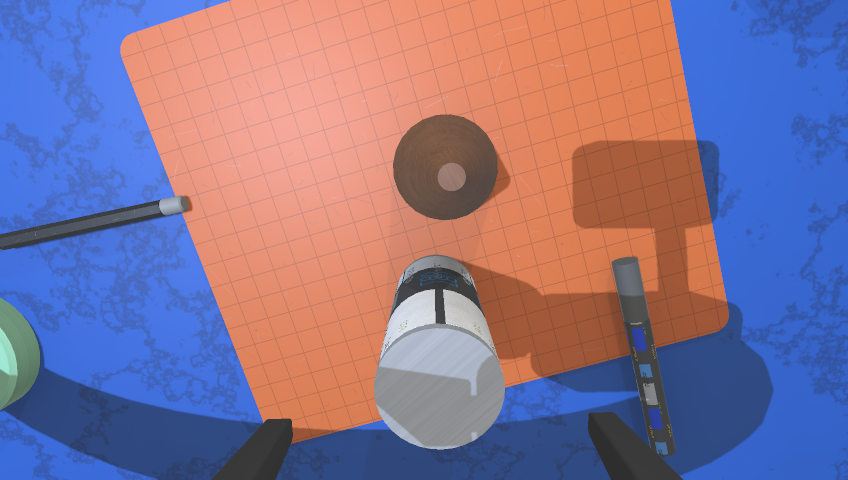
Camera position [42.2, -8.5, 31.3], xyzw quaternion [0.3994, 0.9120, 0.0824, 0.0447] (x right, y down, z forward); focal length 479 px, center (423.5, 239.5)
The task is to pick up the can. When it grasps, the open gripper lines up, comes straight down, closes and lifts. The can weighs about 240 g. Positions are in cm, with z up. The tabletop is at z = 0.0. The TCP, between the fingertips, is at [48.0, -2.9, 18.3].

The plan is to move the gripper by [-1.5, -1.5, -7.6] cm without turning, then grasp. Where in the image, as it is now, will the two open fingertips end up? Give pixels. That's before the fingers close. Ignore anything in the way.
[336, 288] and [534, 283]

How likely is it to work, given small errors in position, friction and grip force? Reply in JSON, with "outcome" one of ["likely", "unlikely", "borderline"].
{"outcome": "unlikely"}
